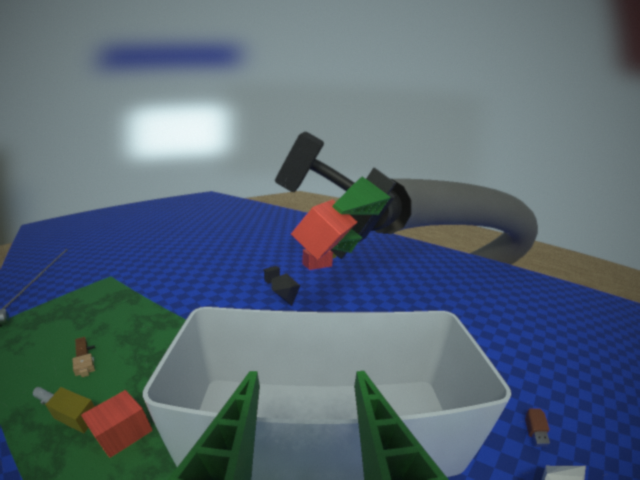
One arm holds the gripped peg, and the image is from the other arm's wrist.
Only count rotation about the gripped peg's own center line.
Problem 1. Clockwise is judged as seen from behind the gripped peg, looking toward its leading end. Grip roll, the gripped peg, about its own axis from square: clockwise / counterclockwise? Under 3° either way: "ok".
counterclockwise
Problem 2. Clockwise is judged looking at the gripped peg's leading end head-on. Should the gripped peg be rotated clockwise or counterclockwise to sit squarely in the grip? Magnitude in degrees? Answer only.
counterclockwise, 7°
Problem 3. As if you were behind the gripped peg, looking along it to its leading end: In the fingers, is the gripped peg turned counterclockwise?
yes
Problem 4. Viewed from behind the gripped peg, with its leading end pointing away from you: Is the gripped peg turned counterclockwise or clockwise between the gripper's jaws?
counterclockwise
